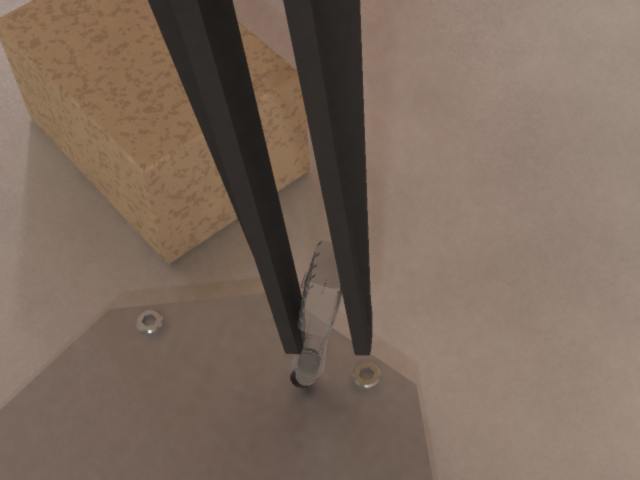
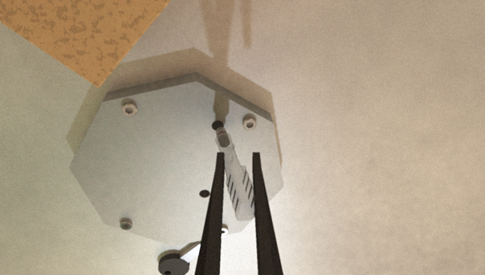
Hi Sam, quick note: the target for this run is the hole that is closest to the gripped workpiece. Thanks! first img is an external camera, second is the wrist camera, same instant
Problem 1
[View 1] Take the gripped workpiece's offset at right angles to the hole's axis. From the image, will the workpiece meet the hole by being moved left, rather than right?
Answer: Yes

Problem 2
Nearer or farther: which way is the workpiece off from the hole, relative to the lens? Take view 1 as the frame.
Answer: Nearer

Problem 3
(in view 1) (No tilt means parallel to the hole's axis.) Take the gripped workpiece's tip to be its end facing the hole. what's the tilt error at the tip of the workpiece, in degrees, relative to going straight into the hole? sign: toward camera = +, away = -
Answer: -4°

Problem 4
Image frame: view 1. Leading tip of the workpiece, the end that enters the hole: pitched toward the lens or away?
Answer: Away

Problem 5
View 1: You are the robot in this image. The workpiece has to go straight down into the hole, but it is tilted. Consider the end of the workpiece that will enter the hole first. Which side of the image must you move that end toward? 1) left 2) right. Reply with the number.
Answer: 2
